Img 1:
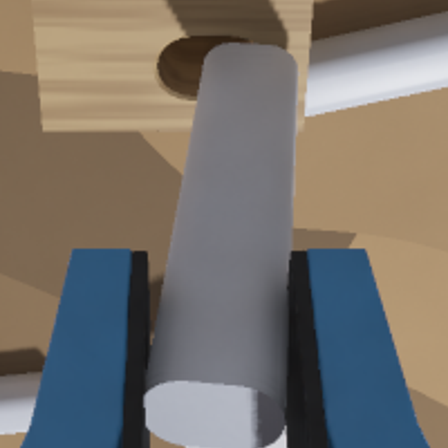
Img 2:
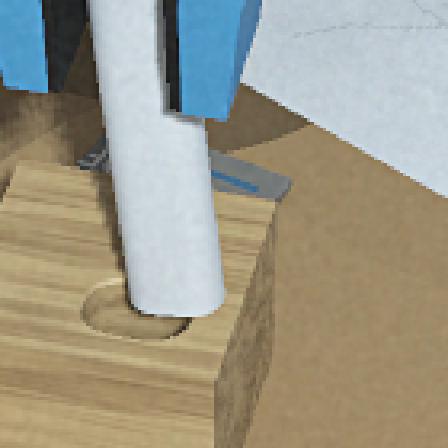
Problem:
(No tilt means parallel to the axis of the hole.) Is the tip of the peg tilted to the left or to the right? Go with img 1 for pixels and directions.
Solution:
The tip is tilted to the right.
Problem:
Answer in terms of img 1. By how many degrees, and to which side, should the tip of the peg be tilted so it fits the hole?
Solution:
6° to the left
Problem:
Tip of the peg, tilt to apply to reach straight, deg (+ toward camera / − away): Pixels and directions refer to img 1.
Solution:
3°
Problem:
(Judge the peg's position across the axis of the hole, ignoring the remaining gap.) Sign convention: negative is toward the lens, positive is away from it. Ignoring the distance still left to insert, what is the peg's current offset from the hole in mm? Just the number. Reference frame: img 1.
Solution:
-1
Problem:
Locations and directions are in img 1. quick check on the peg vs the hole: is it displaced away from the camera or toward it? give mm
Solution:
toward the camera, 1 mm
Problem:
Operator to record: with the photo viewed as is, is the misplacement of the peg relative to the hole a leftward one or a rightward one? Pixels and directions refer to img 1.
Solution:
Rightward
